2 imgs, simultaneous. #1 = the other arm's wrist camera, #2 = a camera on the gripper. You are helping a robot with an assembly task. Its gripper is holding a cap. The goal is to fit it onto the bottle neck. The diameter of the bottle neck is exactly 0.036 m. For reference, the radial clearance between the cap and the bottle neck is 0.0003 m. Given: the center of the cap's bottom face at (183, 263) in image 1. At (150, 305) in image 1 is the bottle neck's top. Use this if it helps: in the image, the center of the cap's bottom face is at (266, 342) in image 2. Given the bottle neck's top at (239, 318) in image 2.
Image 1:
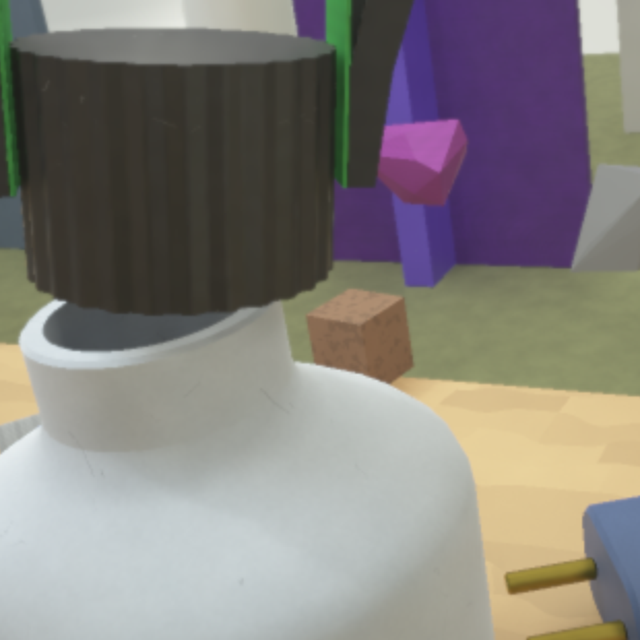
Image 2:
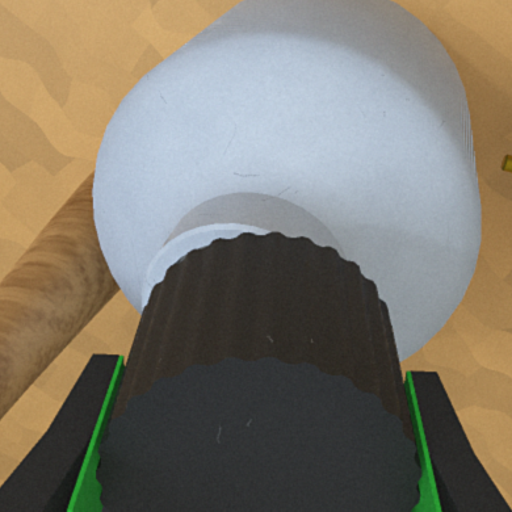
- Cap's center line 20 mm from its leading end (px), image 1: (179, 120)
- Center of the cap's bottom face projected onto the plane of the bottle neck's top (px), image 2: (272, 324)
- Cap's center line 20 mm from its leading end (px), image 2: (261, 429)
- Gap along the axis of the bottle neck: 0.005 m
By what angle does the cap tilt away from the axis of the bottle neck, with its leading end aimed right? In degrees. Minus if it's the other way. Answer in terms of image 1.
-10
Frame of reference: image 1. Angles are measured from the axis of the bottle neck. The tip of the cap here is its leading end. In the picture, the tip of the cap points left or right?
left
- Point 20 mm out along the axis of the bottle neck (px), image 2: (206, 395)
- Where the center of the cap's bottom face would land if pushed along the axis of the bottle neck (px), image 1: (191, 296)
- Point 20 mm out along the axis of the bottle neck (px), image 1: (117, 167)
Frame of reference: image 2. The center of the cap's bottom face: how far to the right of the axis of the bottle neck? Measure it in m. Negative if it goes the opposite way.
0.006
